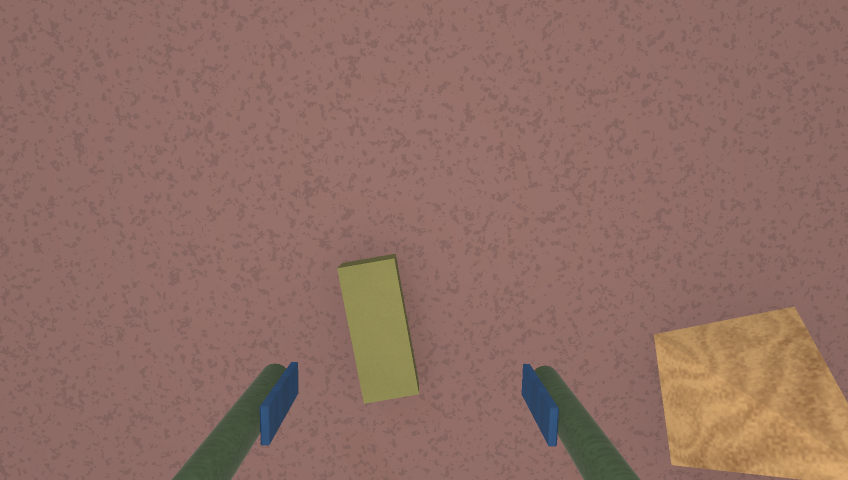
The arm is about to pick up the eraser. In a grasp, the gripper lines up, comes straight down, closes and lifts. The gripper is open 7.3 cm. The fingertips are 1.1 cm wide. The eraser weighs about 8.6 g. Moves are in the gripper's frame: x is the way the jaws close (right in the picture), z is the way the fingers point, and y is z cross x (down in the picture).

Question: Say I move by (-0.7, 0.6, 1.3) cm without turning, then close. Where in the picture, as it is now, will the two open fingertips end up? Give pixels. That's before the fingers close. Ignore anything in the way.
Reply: (288, 377) and (492, 378)

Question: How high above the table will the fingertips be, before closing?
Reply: 0.9 cm

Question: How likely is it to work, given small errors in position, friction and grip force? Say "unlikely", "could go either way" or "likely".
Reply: could go either way
